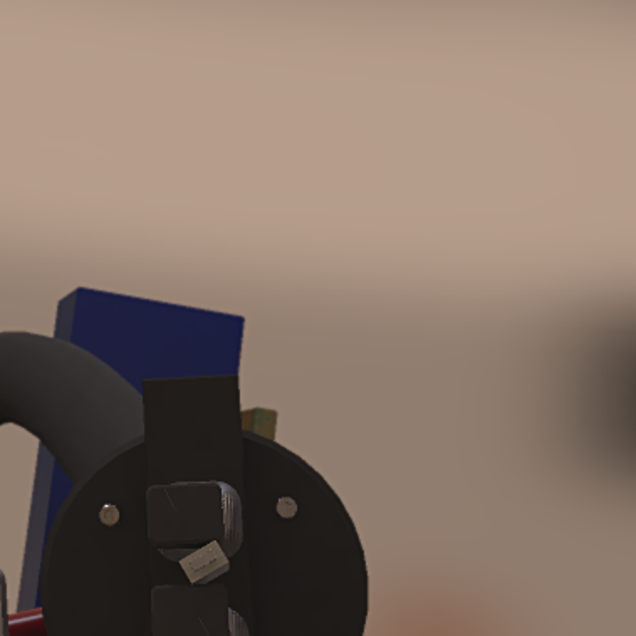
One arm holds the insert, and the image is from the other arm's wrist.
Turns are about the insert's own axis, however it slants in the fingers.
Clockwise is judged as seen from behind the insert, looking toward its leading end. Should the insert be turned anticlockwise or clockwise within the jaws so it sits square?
Anticlockwise
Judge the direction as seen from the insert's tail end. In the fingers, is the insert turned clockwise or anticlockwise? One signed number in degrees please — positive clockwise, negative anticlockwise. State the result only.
28
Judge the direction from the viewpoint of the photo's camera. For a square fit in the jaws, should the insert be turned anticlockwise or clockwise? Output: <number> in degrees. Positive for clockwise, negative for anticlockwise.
28
